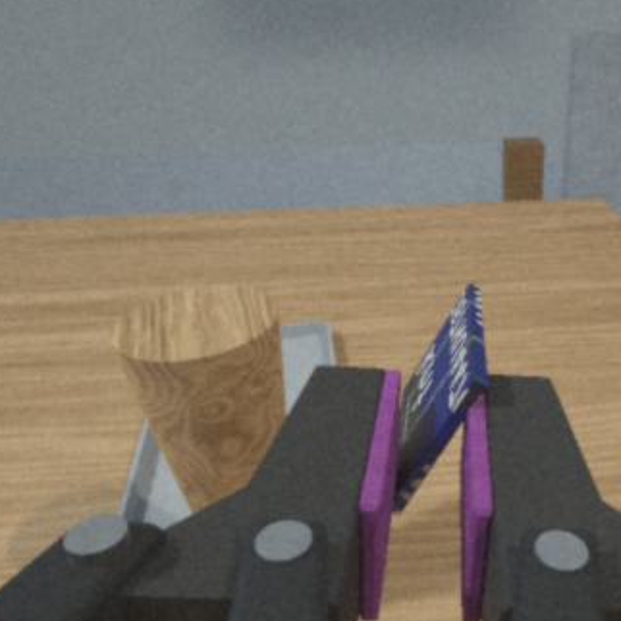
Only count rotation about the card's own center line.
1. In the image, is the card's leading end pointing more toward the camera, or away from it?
Away
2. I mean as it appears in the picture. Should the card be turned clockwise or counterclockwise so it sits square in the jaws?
Counterclockwise
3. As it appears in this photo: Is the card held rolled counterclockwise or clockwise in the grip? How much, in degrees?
Clockwise, 26 degrees
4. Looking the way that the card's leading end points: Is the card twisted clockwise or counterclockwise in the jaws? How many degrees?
Clockwise, 26 degrees
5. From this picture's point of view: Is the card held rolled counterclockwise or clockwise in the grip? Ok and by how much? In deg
Clockwise, 26 degrees
